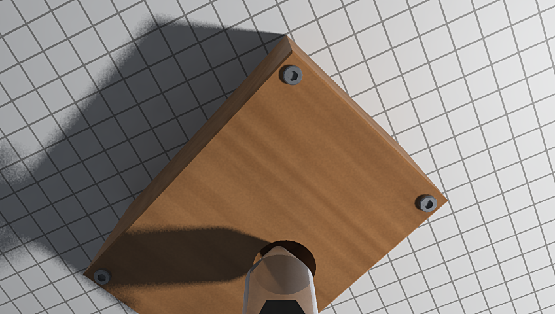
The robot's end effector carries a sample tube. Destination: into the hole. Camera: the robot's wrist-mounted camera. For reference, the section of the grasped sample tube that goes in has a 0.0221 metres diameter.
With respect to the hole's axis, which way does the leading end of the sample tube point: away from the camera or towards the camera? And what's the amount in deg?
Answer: 0°
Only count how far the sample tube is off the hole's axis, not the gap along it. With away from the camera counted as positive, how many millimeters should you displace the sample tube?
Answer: 6.7 mm
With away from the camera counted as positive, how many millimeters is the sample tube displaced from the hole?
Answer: -6.7 mm
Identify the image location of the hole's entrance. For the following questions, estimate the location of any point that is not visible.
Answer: [284, 268]
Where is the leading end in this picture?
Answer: [278, 252]
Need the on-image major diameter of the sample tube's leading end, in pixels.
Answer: 15 px
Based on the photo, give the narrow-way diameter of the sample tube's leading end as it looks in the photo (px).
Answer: 13 px
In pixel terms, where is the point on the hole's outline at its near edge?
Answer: [283, 240]
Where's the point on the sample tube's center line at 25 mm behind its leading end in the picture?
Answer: [279, 294]
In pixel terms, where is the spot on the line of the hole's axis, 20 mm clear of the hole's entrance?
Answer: [286, 302]
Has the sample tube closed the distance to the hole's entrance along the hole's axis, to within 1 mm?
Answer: Yes
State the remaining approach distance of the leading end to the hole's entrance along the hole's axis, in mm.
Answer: 0.1 mm
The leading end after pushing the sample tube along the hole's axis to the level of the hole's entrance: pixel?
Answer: [278, 252]
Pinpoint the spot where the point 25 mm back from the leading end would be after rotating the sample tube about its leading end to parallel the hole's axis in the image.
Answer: [279, 294]
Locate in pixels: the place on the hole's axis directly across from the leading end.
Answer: [284, 268]
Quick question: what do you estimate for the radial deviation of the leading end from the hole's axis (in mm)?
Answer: 7.0 mm
